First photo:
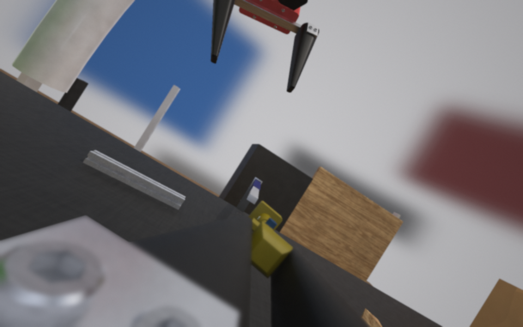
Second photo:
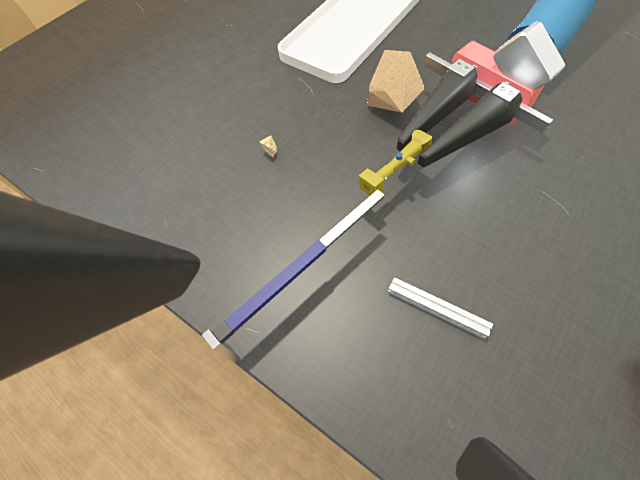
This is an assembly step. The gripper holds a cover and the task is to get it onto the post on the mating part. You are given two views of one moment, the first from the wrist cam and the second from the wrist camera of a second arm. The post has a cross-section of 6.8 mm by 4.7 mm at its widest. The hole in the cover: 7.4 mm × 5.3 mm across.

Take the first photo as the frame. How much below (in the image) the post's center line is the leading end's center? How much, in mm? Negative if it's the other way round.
13.0
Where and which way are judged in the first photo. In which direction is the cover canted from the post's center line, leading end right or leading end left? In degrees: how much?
0.5° right
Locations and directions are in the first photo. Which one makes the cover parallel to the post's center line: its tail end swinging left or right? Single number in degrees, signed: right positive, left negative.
0.5
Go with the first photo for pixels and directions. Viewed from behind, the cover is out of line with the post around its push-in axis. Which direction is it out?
Clockwise
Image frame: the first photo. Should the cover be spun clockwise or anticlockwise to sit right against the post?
anticlockwise
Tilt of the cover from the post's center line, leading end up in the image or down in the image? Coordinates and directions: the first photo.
down
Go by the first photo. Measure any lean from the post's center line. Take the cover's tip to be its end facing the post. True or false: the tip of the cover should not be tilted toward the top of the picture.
False
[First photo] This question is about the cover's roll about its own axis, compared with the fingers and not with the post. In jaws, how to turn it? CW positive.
-7.8°
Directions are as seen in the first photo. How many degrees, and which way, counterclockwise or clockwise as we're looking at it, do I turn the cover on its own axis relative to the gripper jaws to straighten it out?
7.8 degrees counterclockwise
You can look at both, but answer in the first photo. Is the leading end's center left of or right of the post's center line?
right
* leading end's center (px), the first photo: (264, 217)
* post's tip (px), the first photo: (252, 199)
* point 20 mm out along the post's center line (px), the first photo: (250, 203)
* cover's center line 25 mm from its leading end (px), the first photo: (264, 225)
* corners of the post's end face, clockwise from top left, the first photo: (250, 193), (258, 198), (254, 204), (246, 199)
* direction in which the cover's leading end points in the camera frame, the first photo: [0.01, 0.04, 1.00]
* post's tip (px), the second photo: (380, 194)
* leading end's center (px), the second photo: (366, 187)
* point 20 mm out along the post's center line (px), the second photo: (397, 179)
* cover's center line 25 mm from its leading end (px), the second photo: (387, 170)
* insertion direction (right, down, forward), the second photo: [-0.71, 0.63, -0.31]
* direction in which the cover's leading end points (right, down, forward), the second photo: [-0.73, 0.62, -0.28]
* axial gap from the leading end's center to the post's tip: 0.5 mm
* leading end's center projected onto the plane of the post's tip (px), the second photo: (366, 188)
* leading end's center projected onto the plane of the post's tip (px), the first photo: (264, 217)
